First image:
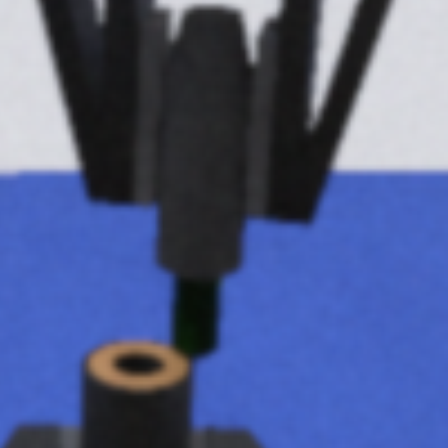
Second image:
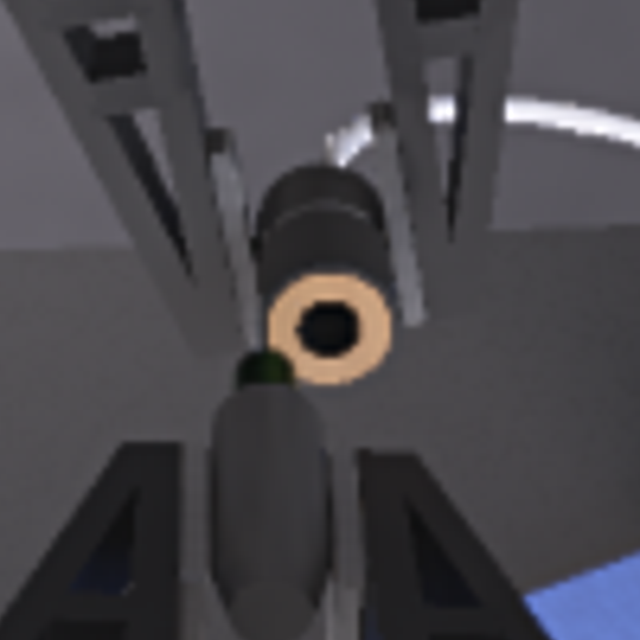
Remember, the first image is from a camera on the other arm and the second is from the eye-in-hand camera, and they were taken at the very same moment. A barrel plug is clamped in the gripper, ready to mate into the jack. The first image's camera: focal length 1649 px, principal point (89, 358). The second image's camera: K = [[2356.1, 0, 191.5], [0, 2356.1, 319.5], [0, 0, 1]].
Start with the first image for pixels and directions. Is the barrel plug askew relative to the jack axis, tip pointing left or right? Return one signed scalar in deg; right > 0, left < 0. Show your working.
Tip at (193, 352)
30 mm back along its center line: (208, 91)
If it were straight, that would be at (208, 91)
The difference has a component of 0.0 px left
At about 9.77 px/mm, that's 0.0 / 9.77 = 0.0 mm
Its back end leans asin(0.0 / 30) = 0° that way
Answer: 0
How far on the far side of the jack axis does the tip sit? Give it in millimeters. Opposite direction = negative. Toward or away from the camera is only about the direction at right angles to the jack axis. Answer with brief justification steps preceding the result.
The first image: tip at (193, 352), jack at (138, 364)
The second image: tip at (265, 370), jack at (329, 329)
Let g be the gap along the axis, d the offset away from the first image's camera, and s the offset to the right in the first image
s ≈ 6.0 mm
In the first image it looks 1.6 mm out along the axis: 0.89 g + 0.46 d - 0.01 s = 1.6
In the second image it looks 3.2 mm out along the axis: 0.46 g + 0.89 d + 0.03 s = 3.2
Solving: g = 0.2 mm, d = 3.3 mm
Answer: 3.3
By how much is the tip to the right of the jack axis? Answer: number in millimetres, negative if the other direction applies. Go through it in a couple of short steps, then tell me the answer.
Tip at (193, 352), jack at (138, 364)
Gap along the axis ≈ 0.2 mm
Pushed straight in, it lands at (193, 353)
Its miss has a component of 54.5 px right
Scale that way ≈ 9.1 px/mm
Offset = 54.5 / 9.1 = 6.0 mm
Answer: 6.0
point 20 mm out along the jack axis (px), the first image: (145, 193)
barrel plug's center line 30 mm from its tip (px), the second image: (270, 554)
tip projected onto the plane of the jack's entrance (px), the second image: (265, 369)
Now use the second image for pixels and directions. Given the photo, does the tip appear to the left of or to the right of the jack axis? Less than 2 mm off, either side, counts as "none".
left
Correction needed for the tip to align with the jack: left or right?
right
